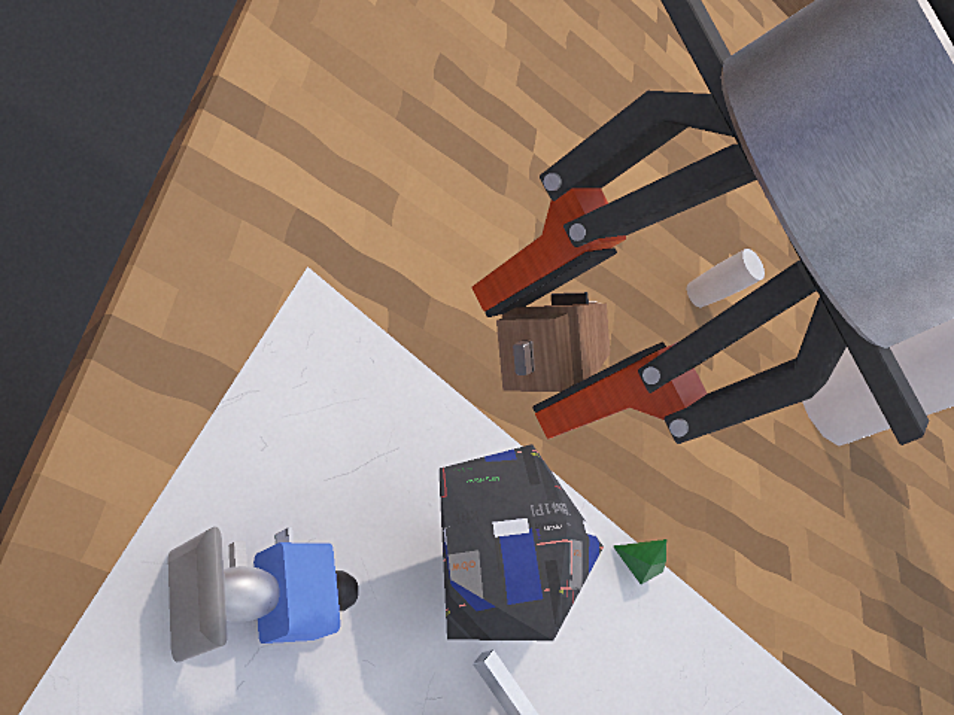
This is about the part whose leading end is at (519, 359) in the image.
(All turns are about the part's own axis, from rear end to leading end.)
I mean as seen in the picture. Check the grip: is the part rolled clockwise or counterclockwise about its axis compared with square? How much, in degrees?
Clockwise, 26°
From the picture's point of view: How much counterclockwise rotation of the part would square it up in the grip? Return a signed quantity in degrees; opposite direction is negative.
26
